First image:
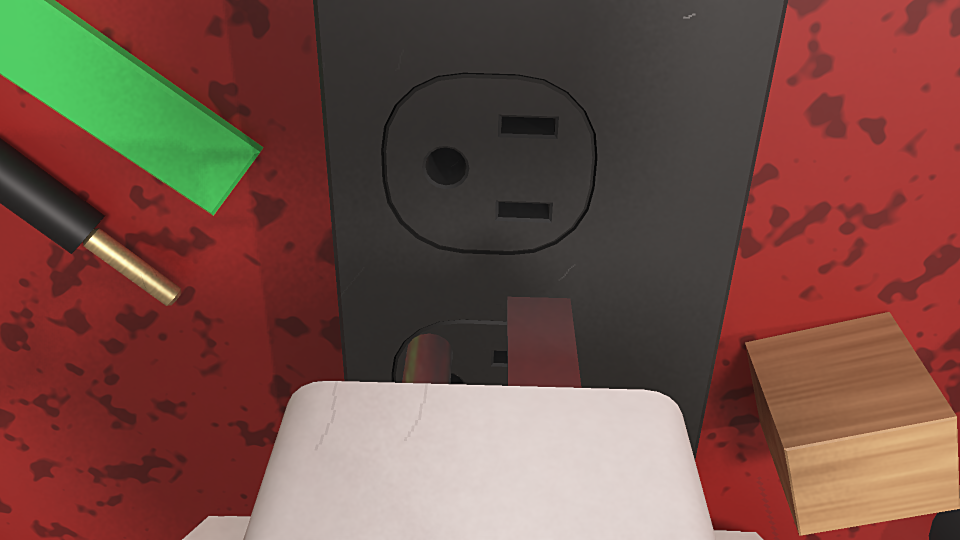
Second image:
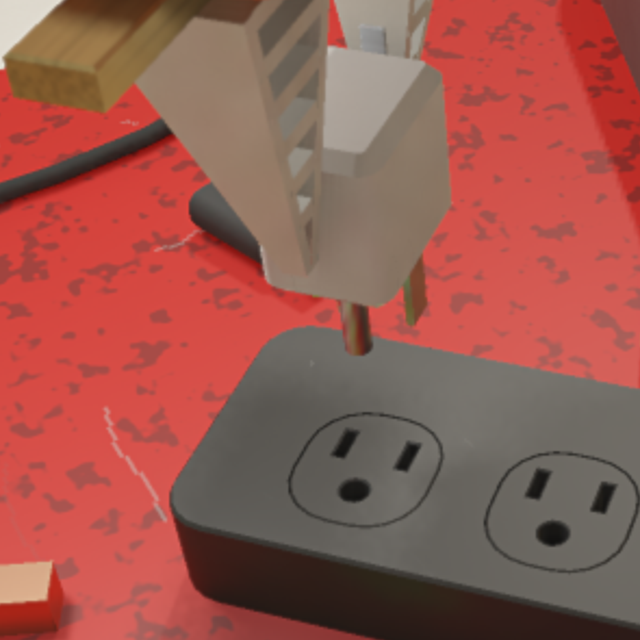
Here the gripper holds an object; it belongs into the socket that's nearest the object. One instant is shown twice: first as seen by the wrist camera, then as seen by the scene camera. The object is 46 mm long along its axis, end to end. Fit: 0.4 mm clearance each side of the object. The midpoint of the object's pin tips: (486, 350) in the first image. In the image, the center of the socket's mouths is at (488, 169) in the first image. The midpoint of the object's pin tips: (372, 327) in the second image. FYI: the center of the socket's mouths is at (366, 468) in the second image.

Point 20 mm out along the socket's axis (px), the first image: (482, 241)
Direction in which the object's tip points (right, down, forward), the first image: [0.02, -0.52, 0.85]
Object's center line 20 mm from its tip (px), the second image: (360, 234)
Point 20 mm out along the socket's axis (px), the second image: (354, 390)
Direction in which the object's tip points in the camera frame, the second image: [-0.01, 0.72, 0.70]
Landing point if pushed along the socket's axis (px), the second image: (391, 469)
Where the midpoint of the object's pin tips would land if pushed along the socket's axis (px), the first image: (495, 199)
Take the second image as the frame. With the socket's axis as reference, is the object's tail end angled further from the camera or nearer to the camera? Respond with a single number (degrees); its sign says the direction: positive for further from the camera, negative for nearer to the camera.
1
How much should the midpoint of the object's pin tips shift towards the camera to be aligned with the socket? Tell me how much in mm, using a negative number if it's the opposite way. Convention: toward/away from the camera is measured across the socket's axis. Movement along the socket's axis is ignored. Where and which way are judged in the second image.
-1.1
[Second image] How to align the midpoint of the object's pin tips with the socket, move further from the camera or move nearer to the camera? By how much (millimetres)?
Further, 1.1 mm
